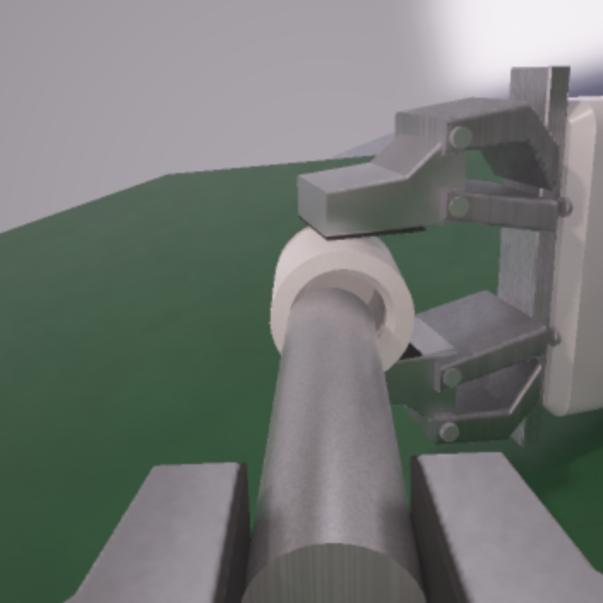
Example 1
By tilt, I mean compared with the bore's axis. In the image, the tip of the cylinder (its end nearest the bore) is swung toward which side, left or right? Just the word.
right
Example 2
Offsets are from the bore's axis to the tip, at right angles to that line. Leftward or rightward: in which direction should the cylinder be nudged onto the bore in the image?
Rightward
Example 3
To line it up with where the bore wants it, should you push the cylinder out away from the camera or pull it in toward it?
Pull in
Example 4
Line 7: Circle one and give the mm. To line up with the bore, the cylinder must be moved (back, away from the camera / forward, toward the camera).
Forward, toward the camera, 1.4 mm
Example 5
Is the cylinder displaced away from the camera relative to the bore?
Yes
